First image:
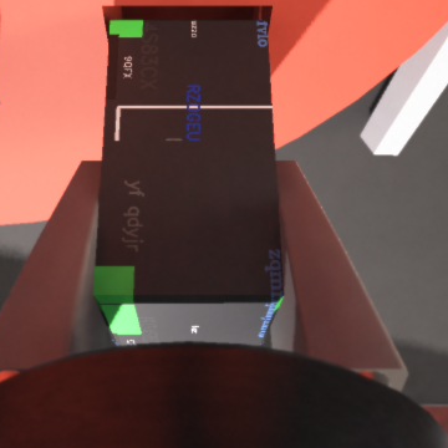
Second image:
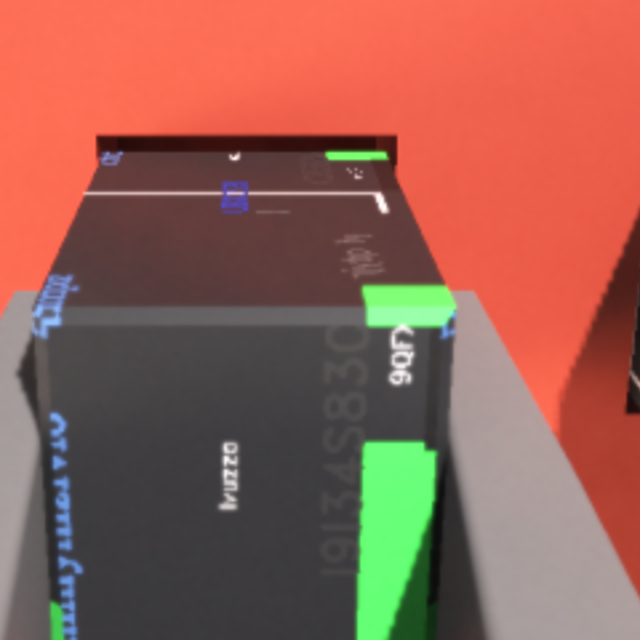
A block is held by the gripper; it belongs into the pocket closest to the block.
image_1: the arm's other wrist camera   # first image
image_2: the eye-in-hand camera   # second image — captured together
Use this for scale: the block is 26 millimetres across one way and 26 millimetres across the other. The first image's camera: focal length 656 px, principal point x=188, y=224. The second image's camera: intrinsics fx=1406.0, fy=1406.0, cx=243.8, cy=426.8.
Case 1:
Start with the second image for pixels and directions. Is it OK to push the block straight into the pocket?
Yes. It's lined up and straight, so slide it straight in.
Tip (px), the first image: x=188, y=65
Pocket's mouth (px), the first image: x=187, y=59
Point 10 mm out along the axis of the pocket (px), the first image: x=187, y=105
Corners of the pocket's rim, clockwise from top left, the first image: x=101, y=5, x=272, y=5, x=256, y=103, x=118, y=103
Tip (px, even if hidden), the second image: x=244, y=284
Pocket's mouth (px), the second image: x=246, y=280
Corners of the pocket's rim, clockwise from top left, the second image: x=95, y=134, x=397, y=134, x=386, y=415, x=106, y=415
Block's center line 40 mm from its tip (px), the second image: x=244, y=447
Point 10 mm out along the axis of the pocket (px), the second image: x=246, y=311
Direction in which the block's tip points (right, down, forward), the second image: [0.00, -0.38, 0.92]
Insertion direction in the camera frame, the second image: [0.00, -0.38, 0.92]
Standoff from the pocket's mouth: 0.13 cm
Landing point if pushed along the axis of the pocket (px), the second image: x=244, y=280
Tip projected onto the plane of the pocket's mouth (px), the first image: x=188, y=59
